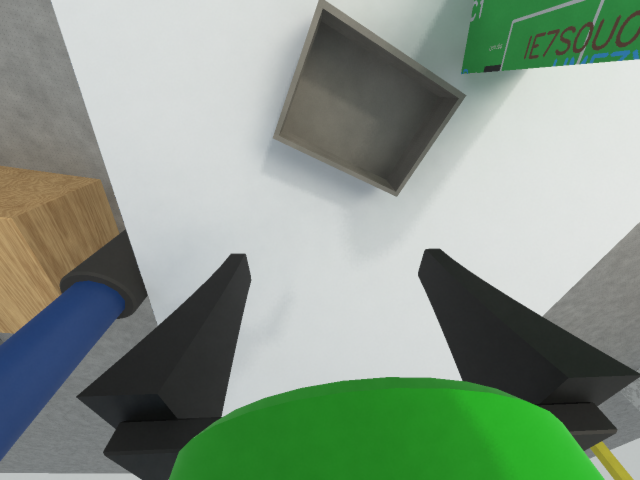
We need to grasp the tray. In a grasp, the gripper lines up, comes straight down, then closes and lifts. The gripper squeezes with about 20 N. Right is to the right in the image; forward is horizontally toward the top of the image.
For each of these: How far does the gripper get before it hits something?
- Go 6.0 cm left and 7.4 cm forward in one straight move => All the way
